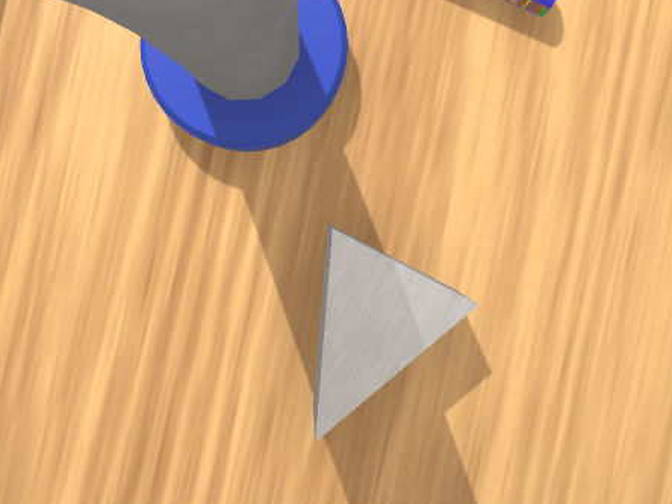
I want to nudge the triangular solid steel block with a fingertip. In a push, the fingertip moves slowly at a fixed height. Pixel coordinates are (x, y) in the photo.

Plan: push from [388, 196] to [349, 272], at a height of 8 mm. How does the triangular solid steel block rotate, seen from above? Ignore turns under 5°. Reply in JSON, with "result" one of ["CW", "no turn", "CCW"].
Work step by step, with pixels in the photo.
In the photo, it goes mostly down.
The center of mass is at [370, 315]. Projected to the push's height, it's at [367, 310].
The push's line passes left of the center of mass.
Pushing down, left of the center of mass, turns it counterclockwise.
Answer: {"result": "CCW"}
